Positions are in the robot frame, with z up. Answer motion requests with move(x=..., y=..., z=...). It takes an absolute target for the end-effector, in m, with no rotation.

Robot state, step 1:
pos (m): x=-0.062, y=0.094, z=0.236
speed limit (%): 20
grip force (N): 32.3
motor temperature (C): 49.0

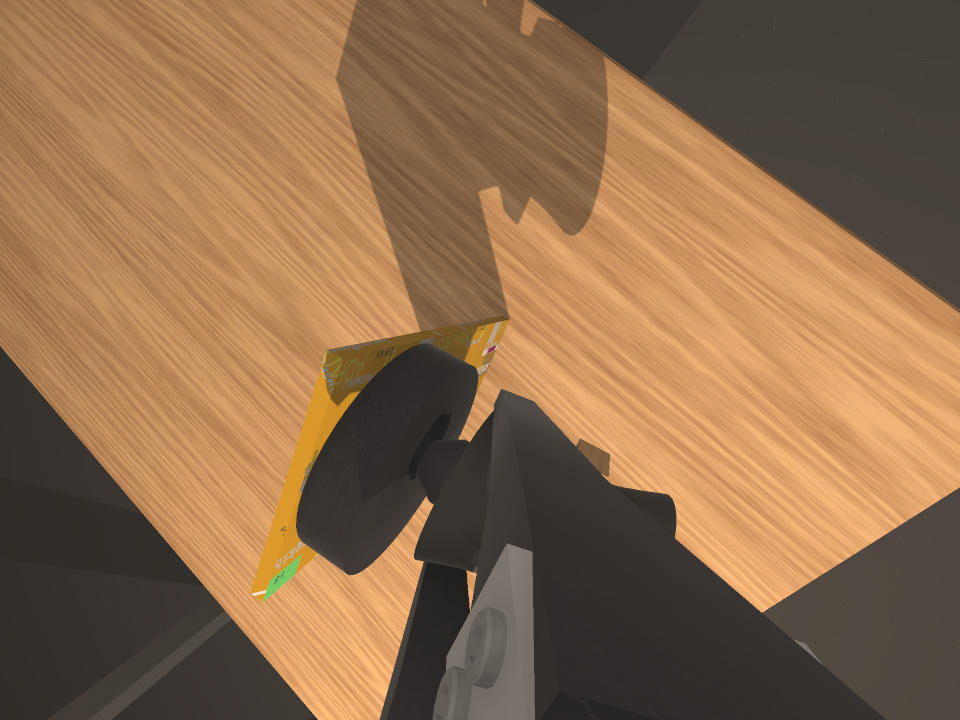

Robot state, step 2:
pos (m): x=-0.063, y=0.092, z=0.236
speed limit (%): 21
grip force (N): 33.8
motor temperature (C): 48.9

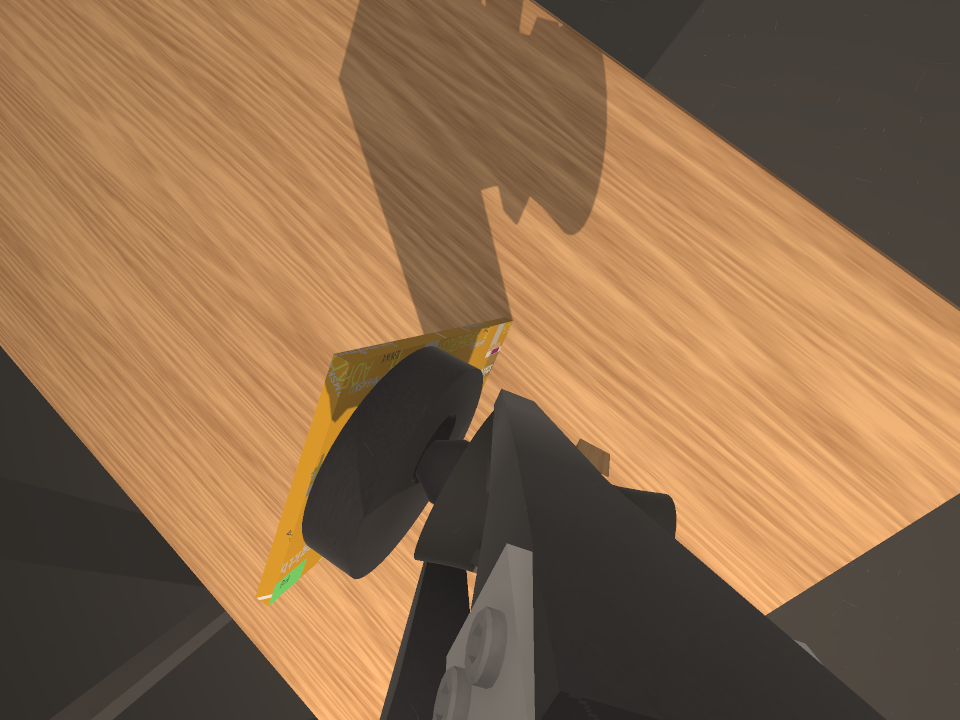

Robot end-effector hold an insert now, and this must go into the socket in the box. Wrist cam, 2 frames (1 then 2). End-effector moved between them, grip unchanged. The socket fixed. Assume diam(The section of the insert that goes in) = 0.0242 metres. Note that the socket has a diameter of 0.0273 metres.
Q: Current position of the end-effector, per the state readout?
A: x=-0.063, y=0.092, z=0.236

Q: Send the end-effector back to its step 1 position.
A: move(x=-0.062, y=0.094, z=0.236)

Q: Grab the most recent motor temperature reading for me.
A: 48.9 C
